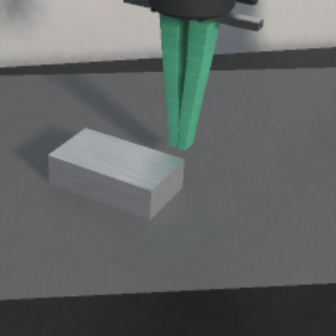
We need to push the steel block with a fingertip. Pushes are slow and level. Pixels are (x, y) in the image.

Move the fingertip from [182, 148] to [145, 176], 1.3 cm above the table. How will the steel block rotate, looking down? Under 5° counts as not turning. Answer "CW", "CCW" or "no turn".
CW
